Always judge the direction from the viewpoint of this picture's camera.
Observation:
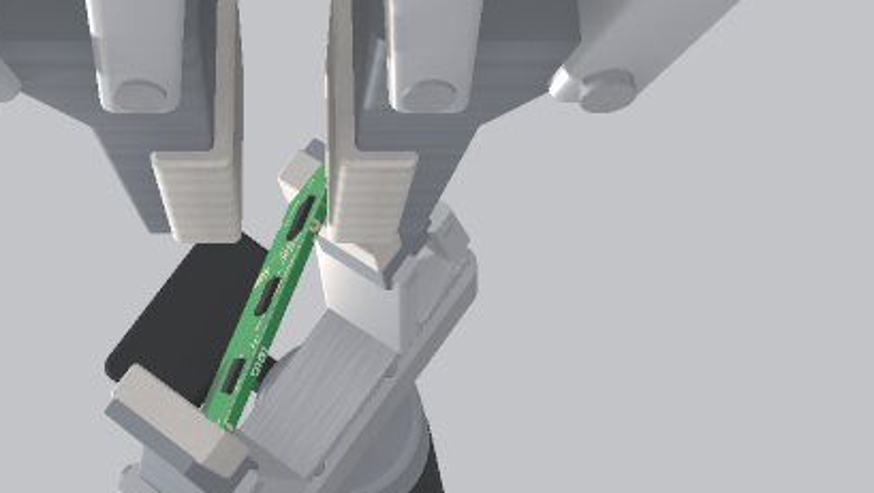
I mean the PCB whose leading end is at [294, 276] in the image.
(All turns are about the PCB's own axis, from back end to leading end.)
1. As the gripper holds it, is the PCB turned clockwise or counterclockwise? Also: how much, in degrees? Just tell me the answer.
counterclockwise, 14 degrees
